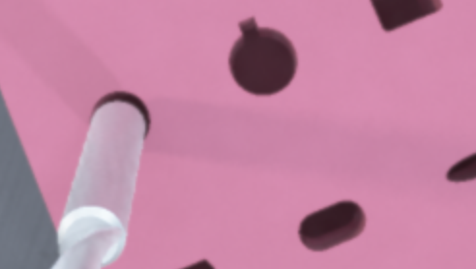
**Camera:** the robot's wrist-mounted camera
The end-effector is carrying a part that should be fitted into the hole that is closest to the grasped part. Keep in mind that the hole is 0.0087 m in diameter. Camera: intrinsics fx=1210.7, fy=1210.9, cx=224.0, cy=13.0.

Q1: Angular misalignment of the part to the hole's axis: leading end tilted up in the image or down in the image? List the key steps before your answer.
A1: Leading end at (118, 125)
30 mm back along its center line: (96, 215)
If it were straight, that would be at (86, 126)
The difference has a component of 90.0 px down in the image
At about 8.66 px/mm, that's 90.0 / 8.66 = 10.4 mm
Its rear end leans asin(10.4 / 30) = 20° that way, so its leading end points up in the image
Final answer: Up
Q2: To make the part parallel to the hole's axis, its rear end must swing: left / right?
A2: Left
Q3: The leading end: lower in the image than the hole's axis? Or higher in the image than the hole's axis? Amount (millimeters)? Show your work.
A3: Leading end at (118, 125), hole at (120, 121)
Gap along the axis ≈ 2.4 mm
Pushed straight in, it lands at (120, 125)
Its miss has a component of 4.1 px down in the image
Scale that way ≈ 7.04 px/mm
Offset = 4.1 / 7.04 = 0.6 mm
Final answer: Lower, 0.6 mm
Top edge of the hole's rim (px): (120, 90)
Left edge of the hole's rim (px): (89, 121)
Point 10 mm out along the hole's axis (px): (111, 121)
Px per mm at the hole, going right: 7.0
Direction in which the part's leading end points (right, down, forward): [0.00, -0.26, 0.97]
